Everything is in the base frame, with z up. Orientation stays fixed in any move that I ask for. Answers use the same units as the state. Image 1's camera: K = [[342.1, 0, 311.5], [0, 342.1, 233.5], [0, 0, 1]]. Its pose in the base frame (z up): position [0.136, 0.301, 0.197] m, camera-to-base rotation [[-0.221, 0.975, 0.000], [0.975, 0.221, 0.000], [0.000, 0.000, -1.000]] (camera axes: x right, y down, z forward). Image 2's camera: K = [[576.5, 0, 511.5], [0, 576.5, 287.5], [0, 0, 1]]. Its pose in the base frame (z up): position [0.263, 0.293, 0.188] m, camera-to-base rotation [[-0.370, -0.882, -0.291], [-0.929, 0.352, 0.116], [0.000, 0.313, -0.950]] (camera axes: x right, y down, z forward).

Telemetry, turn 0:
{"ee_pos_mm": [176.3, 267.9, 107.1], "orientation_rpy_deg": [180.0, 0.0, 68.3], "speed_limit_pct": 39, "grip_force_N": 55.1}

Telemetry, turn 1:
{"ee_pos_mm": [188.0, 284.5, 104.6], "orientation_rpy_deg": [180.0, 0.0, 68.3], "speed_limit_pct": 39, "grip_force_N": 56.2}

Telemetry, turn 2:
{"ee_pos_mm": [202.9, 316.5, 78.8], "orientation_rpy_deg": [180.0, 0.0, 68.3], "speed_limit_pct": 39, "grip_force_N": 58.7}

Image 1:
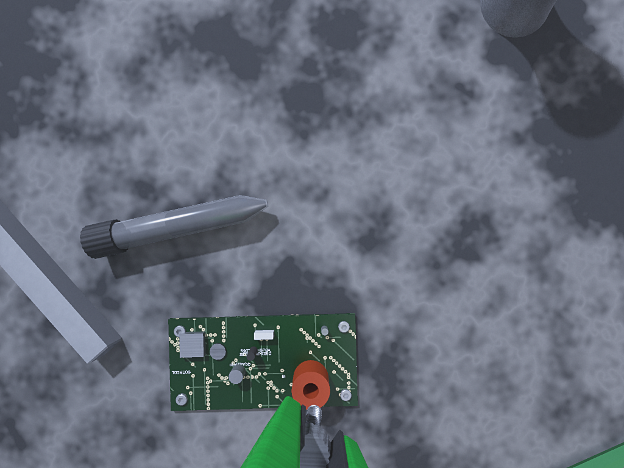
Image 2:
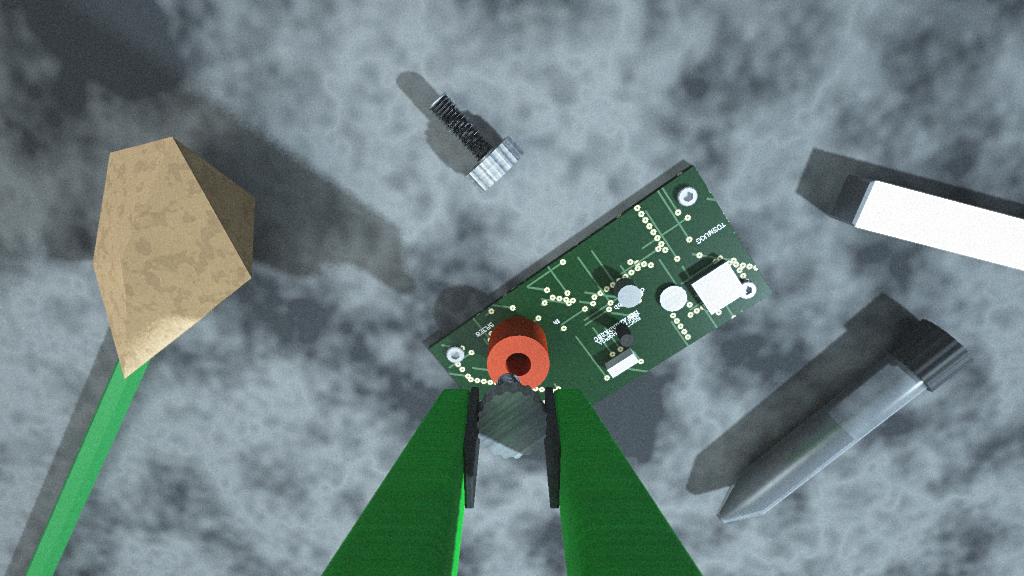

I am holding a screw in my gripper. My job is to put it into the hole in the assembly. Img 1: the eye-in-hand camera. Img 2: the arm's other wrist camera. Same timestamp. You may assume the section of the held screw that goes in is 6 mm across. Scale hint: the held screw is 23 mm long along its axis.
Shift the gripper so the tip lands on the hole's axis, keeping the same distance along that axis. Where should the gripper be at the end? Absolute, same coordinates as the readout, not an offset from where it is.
[201.0, 314.6, 78.8]
